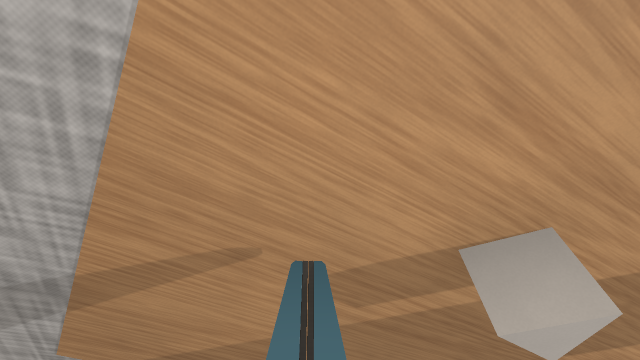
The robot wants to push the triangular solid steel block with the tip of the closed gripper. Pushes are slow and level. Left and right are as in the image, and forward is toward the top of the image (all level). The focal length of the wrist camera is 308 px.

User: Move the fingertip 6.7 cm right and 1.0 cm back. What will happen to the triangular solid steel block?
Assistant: It slides along with almost no turn.
